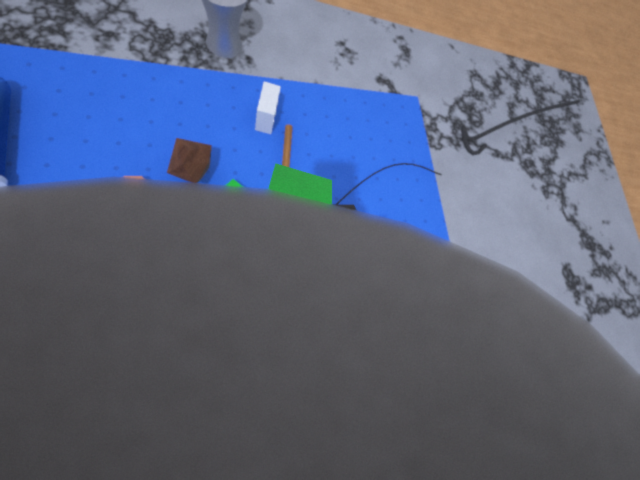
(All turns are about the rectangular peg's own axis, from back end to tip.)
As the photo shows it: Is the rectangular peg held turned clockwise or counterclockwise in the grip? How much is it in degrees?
clockwise, 18°
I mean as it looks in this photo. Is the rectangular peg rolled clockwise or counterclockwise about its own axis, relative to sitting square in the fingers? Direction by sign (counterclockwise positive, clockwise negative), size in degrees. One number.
-18
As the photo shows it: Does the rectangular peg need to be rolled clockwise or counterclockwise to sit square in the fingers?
counterclockwise
